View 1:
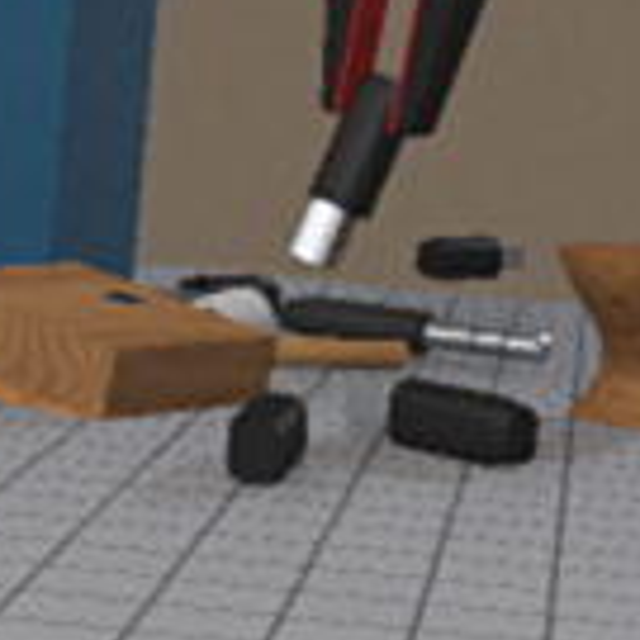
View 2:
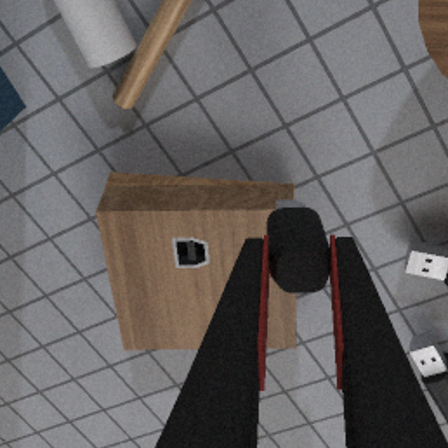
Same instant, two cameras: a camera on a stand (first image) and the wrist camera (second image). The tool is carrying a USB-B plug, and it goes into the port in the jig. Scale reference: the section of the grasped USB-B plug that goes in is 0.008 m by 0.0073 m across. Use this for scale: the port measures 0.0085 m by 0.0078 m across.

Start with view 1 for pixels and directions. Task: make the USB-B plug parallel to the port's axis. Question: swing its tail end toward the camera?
yes
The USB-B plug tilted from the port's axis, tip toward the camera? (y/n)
yes
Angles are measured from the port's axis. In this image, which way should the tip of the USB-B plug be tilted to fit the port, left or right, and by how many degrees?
Right, 12 degrees
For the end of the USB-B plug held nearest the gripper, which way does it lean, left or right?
right
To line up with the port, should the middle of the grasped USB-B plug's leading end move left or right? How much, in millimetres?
left, 36.1 mm
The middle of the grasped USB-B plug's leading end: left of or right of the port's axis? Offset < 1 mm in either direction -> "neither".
right
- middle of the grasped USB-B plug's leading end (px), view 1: (313, 263)
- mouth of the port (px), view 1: (123, 298)
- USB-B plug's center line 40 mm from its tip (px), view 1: (393, 82)
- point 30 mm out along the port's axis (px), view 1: (153, 153)
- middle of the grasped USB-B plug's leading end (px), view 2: (290, 214)
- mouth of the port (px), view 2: (191, 253)
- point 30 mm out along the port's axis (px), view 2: (177, 321)
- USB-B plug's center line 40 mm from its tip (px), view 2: (302, 271)
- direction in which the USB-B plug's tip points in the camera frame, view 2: [-0.07, -0.34, 0.94]
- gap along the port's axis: 14.5 mm
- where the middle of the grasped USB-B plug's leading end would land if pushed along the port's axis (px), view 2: (291, 185)
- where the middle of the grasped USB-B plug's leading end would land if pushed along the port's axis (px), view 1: (299, 333)
